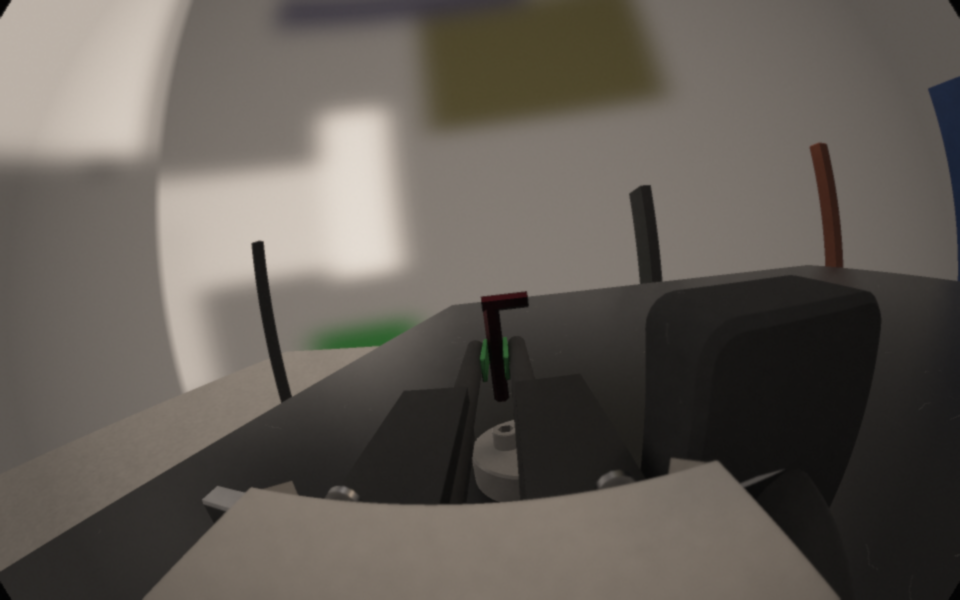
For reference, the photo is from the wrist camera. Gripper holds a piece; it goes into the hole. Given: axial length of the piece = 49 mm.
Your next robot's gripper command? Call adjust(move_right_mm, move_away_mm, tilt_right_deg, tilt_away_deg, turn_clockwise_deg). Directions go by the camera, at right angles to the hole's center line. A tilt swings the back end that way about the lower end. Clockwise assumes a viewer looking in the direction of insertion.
adjust(0.1, -2.0, 0, 6, -2)
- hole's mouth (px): (505, 428)
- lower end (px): (501, 399)
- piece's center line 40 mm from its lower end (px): (491, 316)
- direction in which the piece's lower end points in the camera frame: [0.13, 0.97, 0.21]
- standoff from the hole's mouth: 14.6 mm
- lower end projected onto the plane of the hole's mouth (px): (505, 426)
